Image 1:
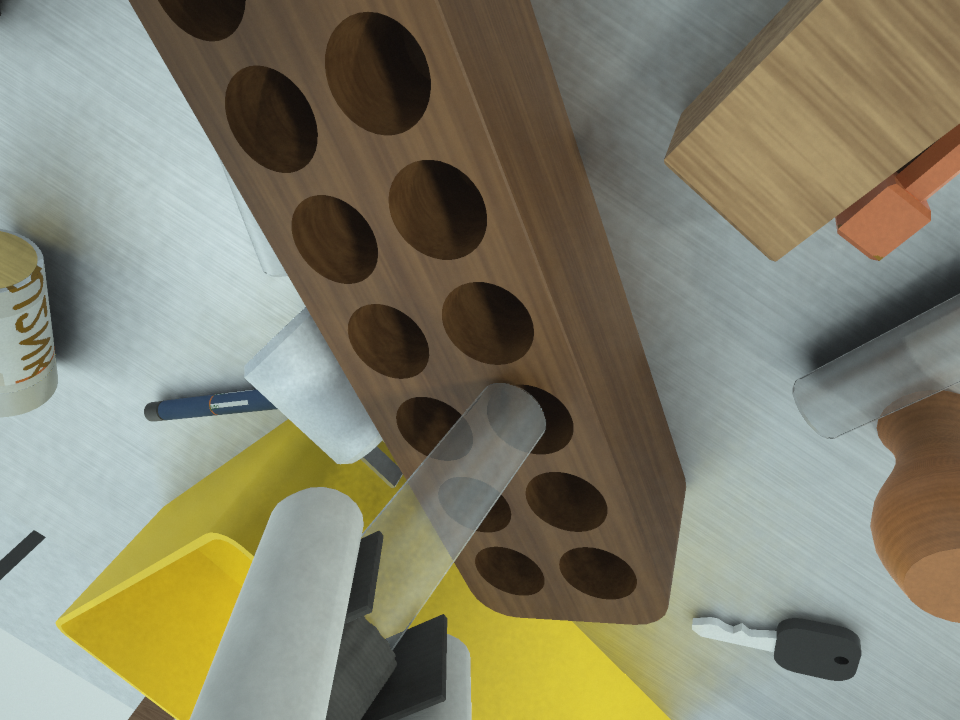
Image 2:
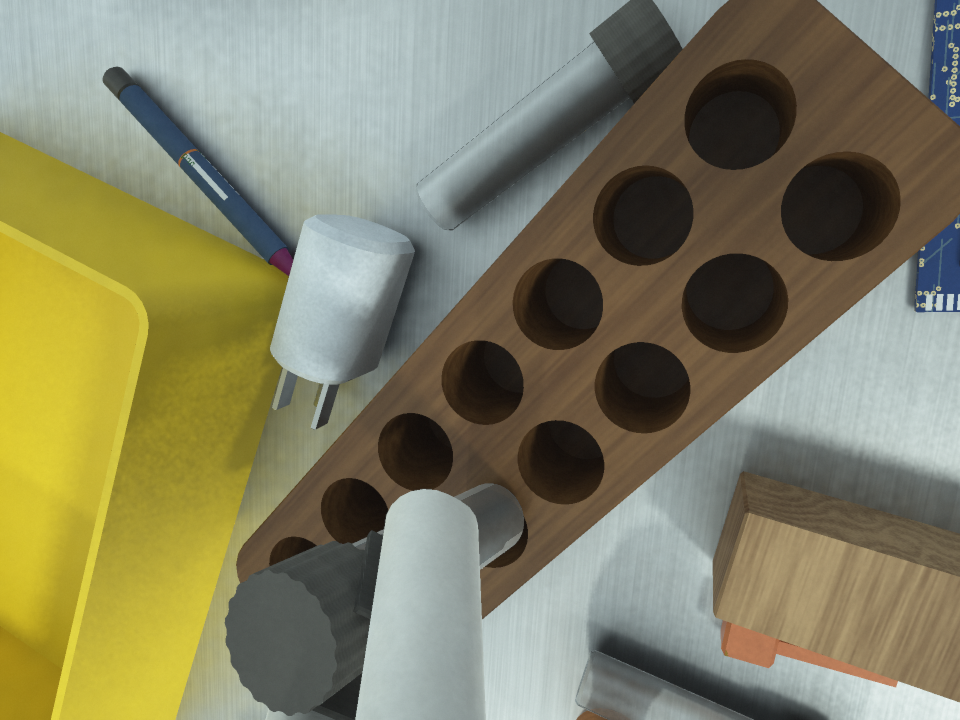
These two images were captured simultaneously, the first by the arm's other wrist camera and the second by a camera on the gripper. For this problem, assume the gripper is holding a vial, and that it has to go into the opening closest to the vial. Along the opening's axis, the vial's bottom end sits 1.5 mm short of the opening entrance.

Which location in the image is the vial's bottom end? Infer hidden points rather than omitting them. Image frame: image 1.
(514, 409)

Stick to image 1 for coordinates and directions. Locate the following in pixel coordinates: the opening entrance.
(529, 420)

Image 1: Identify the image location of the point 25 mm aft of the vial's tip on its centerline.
(449, 494)

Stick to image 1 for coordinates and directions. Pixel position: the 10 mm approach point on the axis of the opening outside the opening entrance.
(515, 453)

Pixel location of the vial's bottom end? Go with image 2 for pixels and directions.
(494, 516)

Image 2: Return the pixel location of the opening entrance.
(487, 529)

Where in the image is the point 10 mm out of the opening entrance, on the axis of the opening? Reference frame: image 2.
(473, 548)

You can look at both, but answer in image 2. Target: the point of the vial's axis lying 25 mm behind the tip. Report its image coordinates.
(439, 548)

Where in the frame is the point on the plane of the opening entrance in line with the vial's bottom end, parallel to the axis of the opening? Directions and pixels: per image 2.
(496, 513)

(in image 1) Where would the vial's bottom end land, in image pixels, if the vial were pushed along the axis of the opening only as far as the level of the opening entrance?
(516, 405)

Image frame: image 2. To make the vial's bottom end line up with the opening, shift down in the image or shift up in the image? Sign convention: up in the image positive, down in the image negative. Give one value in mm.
-4.0

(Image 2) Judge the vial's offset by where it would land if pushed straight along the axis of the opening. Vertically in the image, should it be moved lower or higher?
Lower

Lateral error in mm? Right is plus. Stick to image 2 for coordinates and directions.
1.9 mm

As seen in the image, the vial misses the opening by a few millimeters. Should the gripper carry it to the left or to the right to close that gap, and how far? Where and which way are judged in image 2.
To the left, 1.9 mm

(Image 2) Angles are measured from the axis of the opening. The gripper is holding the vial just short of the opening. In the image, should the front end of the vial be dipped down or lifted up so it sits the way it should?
up
